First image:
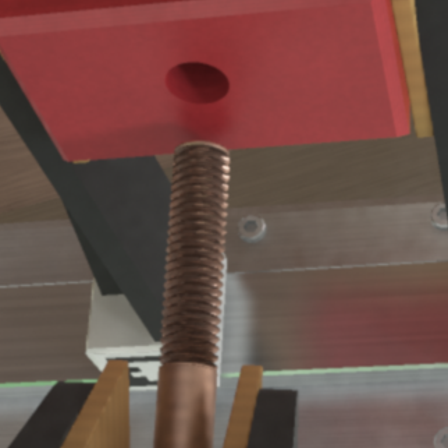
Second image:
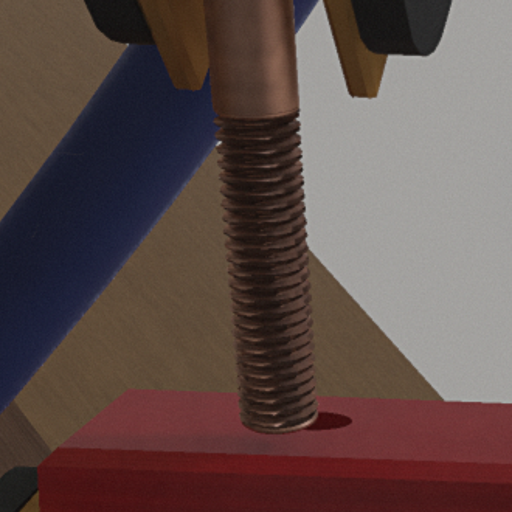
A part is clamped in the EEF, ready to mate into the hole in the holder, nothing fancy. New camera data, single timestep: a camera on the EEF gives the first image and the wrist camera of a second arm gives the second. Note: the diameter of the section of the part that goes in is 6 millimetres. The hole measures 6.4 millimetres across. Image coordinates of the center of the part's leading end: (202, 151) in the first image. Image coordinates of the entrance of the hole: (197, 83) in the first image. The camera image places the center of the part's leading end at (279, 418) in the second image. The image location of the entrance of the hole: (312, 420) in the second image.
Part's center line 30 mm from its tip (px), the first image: (183, 436)
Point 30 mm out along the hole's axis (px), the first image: (168, 354)
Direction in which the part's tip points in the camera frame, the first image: [0.03, -0.96, 0.28]
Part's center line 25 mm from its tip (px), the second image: (254, 84)
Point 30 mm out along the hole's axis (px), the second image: (314, 37)
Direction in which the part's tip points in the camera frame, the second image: [-0.01, 0.89, 0.45]
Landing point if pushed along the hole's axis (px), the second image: (279, 445)
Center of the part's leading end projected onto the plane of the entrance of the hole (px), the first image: (203, 134)
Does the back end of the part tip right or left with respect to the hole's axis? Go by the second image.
Left
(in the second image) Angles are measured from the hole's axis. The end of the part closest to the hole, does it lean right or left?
It leans right.
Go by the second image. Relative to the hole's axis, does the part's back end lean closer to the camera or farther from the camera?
Closer
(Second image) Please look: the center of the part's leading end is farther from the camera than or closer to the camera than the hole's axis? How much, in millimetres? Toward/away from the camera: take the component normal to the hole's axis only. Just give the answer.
Closer, 7.9 mm
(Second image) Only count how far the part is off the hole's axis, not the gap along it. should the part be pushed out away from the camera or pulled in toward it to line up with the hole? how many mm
pushed out away from the camera, 7.9 mm
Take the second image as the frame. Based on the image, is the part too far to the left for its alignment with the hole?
Yes
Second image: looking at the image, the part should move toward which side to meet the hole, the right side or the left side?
the right side
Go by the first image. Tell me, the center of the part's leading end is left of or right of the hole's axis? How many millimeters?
Right, 1.2 mm
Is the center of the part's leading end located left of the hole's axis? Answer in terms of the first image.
No
